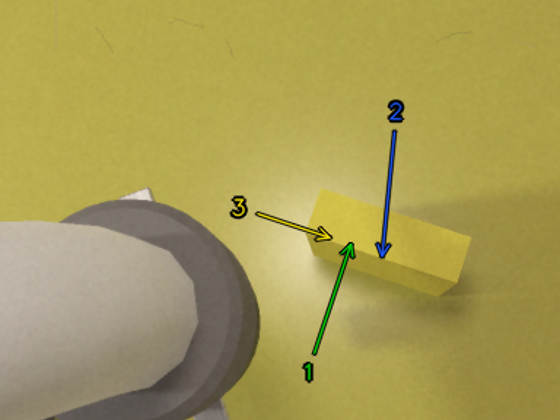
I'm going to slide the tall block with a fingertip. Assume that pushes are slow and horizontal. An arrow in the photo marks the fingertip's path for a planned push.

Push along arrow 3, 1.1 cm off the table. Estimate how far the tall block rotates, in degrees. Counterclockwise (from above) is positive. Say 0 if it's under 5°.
0
